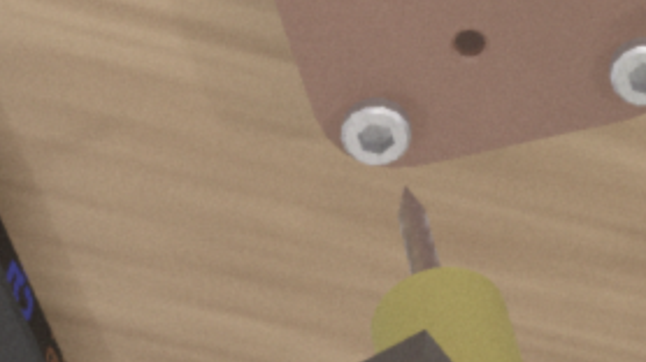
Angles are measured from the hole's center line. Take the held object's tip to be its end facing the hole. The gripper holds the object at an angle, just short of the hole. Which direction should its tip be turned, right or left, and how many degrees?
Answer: Right, 10 degrees
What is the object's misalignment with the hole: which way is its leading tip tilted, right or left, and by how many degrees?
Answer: Left, 10 degrees
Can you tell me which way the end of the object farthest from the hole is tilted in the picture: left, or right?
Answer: Right
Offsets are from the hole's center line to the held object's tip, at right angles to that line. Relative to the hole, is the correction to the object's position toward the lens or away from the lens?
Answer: Toward the lens
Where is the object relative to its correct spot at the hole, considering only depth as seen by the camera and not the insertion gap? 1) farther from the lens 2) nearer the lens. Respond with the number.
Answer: 1
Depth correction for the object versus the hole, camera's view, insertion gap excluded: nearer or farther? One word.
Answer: nearer
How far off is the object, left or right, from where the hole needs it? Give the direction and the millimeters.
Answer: 6.0 mm left
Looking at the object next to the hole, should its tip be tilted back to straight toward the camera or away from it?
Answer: Its tip should be tilted back away from the camera.
